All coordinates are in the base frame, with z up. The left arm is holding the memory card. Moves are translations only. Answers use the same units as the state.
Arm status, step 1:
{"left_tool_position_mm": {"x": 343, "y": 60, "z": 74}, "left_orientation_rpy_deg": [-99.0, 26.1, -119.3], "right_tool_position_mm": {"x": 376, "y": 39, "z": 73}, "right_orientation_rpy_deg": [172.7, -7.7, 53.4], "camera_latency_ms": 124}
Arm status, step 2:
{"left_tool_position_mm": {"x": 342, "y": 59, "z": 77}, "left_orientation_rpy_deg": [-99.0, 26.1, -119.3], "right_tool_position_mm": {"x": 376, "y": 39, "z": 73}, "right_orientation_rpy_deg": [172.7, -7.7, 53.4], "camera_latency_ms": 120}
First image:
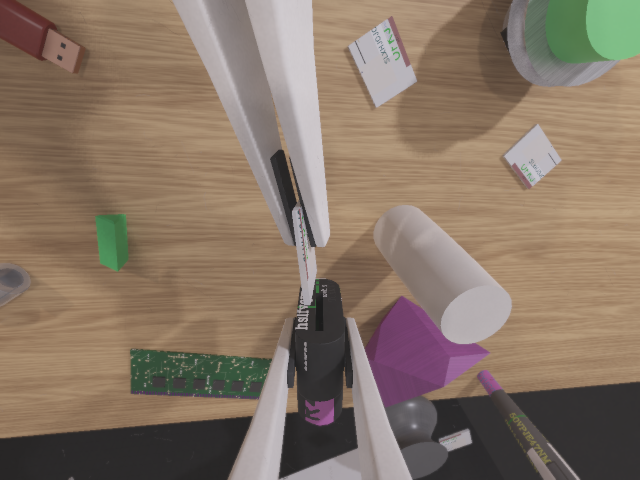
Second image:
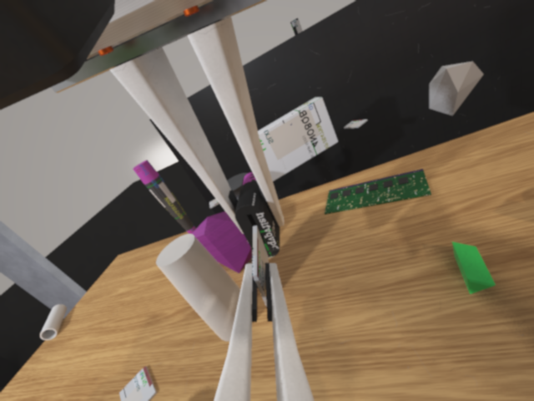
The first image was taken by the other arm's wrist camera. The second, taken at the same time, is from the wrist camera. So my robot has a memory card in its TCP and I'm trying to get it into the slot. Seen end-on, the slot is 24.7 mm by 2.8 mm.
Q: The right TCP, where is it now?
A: {"x": 376, "y": 39, "z": 73}
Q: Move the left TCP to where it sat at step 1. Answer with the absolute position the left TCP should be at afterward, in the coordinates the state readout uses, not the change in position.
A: {"x": 343, "y": 60, "z": 74}
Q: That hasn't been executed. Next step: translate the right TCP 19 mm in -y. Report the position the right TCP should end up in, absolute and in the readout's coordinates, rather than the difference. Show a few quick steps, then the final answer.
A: Now at {"x": 376, "y": 39, "z": 73}
Move by {"x": 0, "y": -19, "z": 0}
x: 376 + 0 = 376
y: 39 - 19 = 20
z: 73 + 0 = 73
Answer: {"x": 376, "y": 20, "z": 73}
